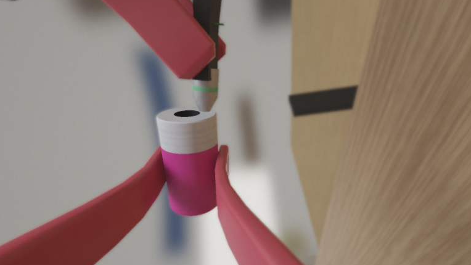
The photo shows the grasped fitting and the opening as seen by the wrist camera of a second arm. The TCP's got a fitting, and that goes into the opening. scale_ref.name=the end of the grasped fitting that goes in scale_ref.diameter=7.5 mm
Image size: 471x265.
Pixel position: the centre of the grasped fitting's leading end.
[204, 110]
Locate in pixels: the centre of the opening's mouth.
[187, 113]
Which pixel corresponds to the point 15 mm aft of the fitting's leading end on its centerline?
[206, 56]
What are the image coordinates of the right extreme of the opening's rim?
[200, 112]
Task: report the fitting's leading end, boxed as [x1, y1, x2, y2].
[199, 109, 210, 111]
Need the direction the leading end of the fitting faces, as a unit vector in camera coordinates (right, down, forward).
[-0.09, 0.93, 0.35]
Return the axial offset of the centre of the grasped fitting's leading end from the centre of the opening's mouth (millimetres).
2 mm
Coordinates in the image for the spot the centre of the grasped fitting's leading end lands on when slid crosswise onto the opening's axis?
[186, 106]
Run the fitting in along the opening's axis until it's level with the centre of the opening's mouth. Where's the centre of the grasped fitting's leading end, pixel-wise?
[205, 118]
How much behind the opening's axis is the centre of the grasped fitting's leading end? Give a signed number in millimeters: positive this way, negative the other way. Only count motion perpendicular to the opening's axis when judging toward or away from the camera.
-7
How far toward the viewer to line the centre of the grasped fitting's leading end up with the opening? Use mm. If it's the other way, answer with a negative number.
-7
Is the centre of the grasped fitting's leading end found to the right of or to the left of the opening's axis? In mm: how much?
right, 5 mm
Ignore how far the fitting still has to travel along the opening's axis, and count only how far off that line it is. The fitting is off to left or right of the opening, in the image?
Right
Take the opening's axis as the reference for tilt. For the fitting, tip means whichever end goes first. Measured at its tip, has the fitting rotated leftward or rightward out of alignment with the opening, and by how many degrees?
Leftward, 6°
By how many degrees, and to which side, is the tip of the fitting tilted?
6° to the left
